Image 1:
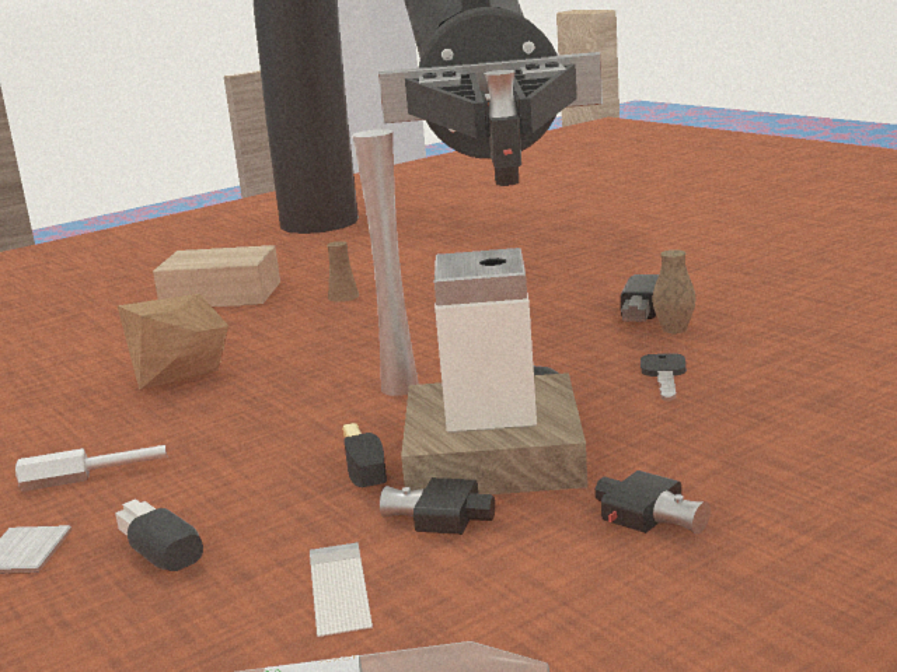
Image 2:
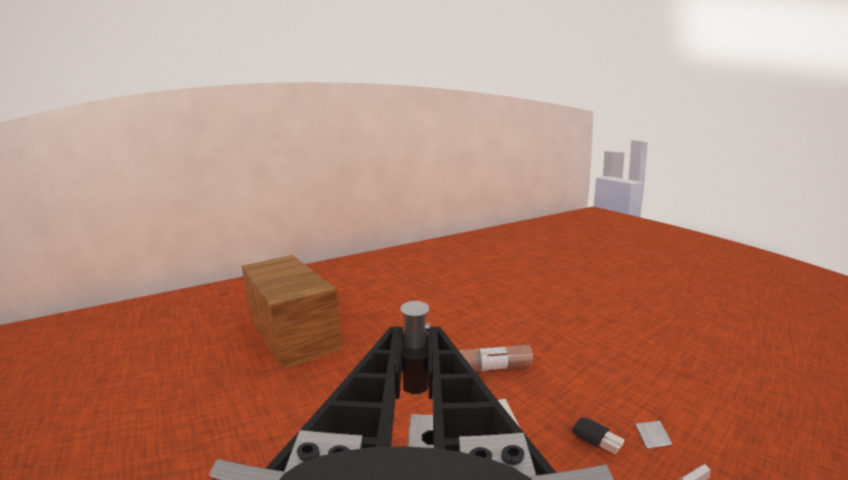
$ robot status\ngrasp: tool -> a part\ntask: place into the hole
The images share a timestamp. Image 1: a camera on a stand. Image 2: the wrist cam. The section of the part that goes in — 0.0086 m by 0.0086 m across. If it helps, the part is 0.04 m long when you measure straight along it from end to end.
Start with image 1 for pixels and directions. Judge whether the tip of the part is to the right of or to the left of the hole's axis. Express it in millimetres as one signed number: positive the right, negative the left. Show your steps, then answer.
Tip at (507, 183), hole at (493, 262)
Gap along the axis ≈ 29.6 mm
Pushed straight in, it lands at (512, 261)
Its miss has a component of 19.7 px to the right
Scale that way ≈ 2.69 px/mm
Offset = 19.7 / 2.69 = 7.3 mm
Answer: 7.3

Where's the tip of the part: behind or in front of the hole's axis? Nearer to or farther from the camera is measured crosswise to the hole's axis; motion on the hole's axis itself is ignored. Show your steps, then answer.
Image 1: tip at (507, 183), hole at (493, 262)
Image 2: tip at (415, 388), hole at (432, 437)
Let g be the gap along the axis, d the offset away from image 1's camera, and s the offset to the right in image 1
s ≈ 7.3 mm
In image 1 it looks 28.0 mm out along the axis: 0.96 g + 0.28 d = 28.0
In image 2 it looks 21.4 mm out along the axis: 0.68 g - 0.73 d + 0.01 s = 21.4
Solving: g = 29.6 mm, d = -1.6 mm
Answer: In front

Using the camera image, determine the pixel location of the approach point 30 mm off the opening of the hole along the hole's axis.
(487, 183)

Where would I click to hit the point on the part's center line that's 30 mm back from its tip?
(501, 100)

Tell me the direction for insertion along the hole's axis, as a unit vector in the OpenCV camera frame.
[0.09, 0.94, 0.34]

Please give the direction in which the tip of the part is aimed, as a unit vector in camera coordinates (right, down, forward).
[0.09, 0.94, 0.34]

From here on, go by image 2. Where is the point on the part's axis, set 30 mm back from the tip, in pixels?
(415, 329)

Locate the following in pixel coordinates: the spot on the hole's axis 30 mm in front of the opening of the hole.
(432, 390)

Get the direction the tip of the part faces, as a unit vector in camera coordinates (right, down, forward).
[0.00, 0.96, 0.29]

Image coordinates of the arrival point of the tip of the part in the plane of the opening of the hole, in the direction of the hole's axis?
(416, 434)

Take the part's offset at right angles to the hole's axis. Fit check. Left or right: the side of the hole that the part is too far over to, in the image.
Left

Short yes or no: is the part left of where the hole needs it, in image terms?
Yes
